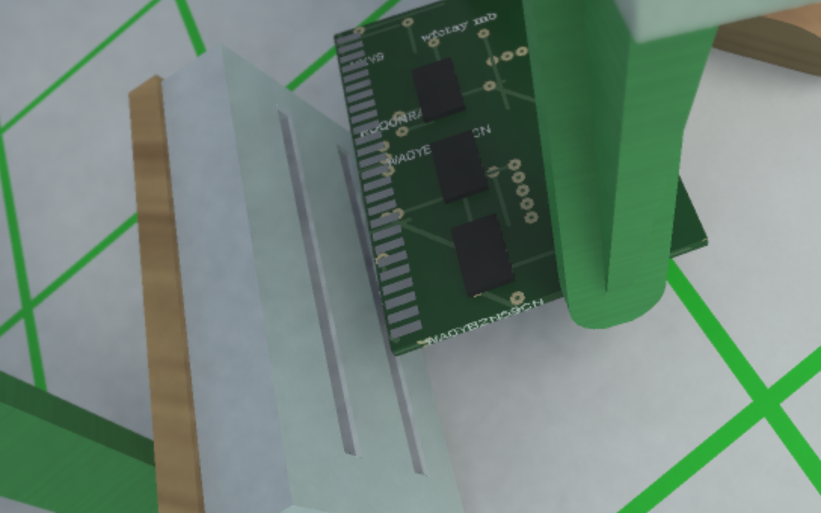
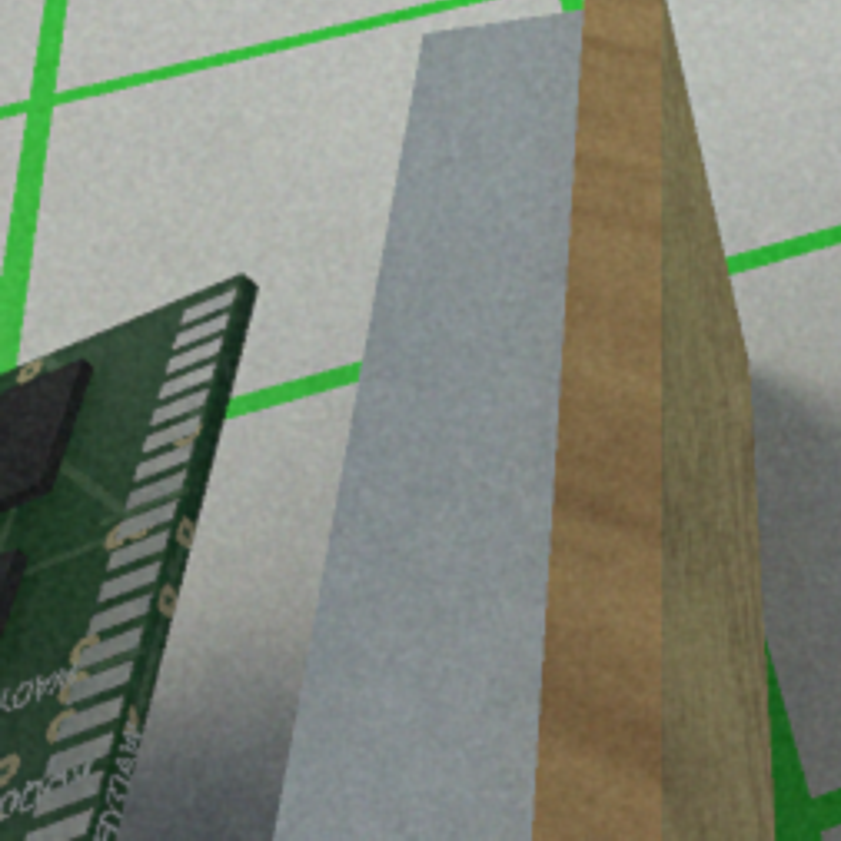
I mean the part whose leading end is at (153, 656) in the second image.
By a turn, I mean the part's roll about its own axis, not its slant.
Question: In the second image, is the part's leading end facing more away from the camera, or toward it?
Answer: toward
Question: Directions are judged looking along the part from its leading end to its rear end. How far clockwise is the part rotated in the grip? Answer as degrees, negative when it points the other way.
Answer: 2
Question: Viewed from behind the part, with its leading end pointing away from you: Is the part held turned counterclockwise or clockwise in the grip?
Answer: counterclockwise
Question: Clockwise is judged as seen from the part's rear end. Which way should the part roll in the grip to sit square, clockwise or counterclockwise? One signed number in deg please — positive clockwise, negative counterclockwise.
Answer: 2
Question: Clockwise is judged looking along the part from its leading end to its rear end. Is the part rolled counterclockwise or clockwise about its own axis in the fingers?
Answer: clockwise
